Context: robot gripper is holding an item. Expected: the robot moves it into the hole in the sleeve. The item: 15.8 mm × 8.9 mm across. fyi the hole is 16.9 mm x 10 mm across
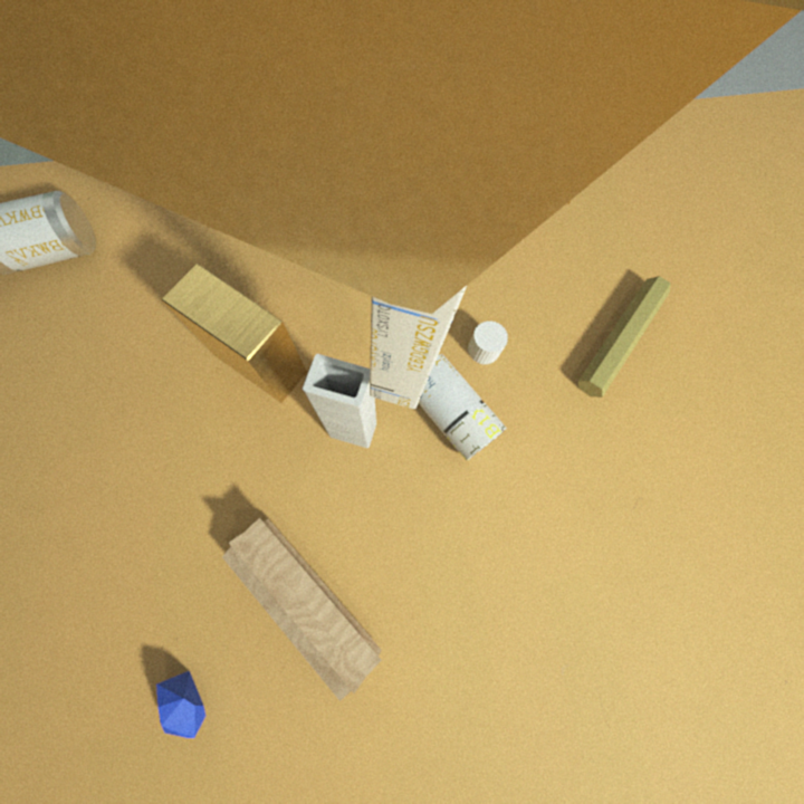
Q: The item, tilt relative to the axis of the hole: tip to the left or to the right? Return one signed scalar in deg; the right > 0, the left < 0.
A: -2.0

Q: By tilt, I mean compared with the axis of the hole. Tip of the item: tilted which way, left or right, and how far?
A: 2.0° to the left

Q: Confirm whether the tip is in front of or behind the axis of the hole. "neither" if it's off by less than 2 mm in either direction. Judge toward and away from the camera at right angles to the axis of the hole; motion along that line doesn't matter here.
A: in front

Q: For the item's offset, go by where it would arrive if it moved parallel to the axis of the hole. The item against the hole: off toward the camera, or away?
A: toward the camera

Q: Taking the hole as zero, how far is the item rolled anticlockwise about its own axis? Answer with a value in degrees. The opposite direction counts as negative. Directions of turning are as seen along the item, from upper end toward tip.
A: 0.8

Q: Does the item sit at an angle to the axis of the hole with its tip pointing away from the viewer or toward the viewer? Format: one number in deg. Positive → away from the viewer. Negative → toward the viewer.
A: 1.5

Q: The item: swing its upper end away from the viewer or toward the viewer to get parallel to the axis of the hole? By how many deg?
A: 1.5° away

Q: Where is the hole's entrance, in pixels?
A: (338, 379)

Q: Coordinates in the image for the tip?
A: (395, 390)

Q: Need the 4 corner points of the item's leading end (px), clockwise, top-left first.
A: (377, 374), (420, 386), (414, 407), (371, 395)

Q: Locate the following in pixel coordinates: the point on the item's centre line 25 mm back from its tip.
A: (401, 363)

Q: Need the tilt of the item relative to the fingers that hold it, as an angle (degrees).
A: 5.0

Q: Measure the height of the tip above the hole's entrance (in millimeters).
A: 10.5

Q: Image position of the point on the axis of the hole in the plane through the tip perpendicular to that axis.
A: (334, 368)

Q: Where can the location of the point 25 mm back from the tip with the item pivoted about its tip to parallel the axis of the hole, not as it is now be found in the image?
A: (398, 361)

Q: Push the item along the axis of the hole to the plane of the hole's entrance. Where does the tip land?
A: (395, 400)
